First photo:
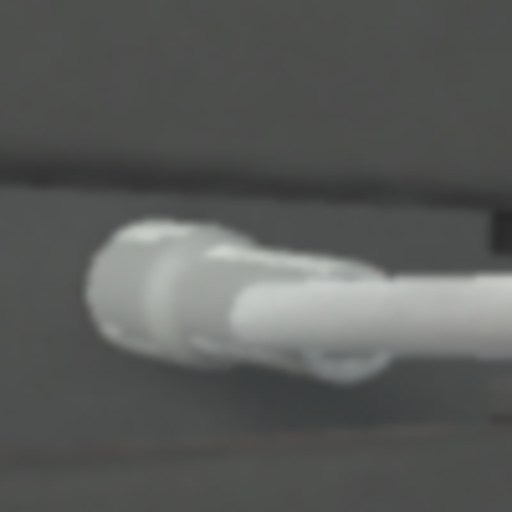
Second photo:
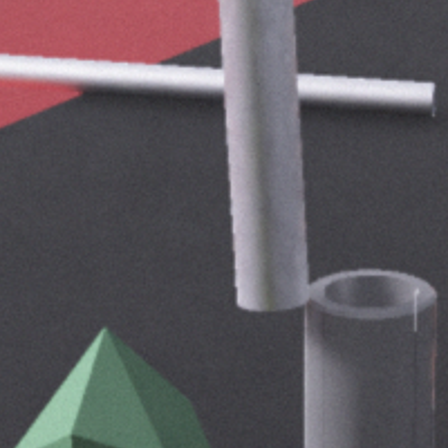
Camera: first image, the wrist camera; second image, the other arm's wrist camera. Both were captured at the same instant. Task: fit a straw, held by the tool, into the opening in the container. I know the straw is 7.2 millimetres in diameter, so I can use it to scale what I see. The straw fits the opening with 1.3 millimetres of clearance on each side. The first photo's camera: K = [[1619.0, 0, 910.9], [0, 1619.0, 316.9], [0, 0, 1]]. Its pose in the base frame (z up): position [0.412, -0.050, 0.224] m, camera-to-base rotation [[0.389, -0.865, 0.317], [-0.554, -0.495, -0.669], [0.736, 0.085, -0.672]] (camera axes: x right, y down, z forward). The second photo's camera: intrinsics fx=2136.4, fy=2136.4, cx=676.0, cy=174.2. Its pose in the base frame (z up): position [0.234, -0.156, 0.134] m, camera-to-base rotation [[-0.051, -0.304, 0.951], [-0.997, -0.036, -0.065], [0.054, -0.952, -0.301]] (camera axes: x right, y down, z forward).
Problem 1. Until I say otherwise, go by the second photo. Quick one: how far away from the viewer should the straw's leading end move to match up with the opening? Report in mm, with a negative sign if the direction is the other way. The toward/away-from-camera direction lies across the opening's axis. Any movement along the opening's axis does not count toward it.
3.7
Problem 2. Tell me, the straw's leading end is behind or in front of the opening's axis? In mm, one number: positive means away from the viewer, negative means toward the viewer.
-3.7
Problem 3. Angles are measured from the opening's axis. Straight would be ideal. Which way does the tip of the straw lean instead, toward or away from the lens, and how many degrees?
Toward the lens, 4.0°
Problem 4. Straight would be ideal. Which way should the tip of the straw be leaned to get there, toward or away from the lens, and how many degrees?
Away from the lens, 4.0°
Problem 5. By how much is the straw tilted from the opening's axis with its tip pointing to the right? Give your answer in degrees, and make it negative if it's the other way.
3.1
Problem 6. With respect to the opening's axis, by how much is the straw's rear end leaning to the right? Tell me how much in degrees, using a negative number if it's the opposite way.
-3.1
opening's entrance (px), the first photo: [351, 322]
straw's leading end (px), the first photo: [263, 317]
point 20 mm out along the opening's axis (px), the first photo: [446, 339]
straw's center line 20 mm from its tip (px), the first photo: [352, 317]
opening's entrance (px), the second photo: [370, 291]
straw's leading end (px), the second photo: [273, 300]
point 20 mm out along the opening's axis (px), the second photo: [372, 108]
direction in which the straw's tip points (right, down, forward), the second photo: [0.01, 0.97, 0.24]
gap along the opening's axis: 0.5 mm
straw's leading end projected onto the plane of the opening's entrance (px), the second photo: [273, 304]
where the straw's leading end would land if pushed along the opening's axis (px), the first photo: [261, 317]
